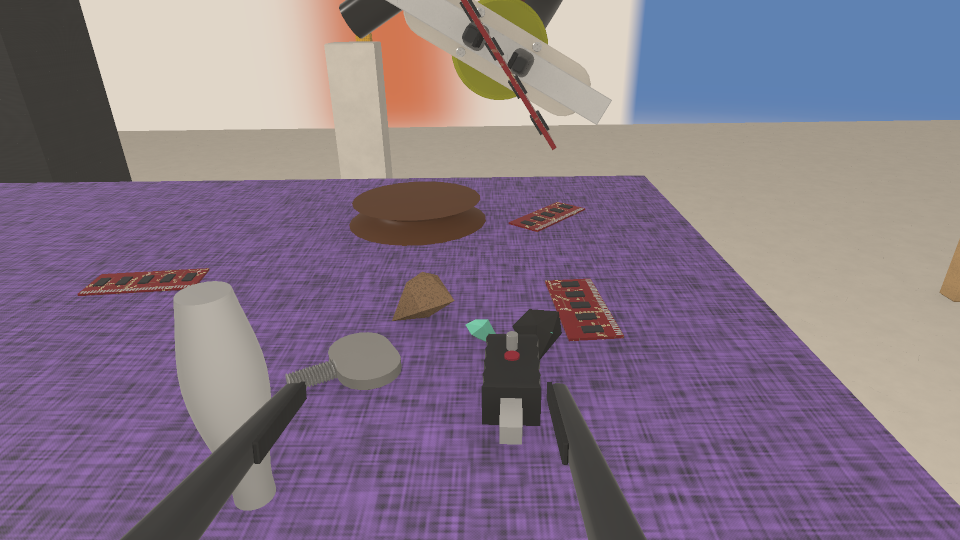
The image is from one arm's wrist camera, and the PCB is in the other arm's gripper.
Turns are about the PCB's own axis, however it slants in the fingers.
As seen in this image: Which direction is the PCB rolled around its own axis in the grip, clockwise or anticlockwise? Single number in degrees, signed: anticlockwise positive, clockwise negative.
-28
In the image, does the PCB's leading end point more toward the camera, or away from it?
toward
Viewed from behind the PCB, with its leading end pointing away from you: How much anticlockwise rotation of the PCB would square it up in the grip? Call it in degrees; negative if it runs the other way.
-28
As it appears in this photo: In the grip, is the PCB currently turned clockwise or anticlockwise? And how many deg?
28° clockwise
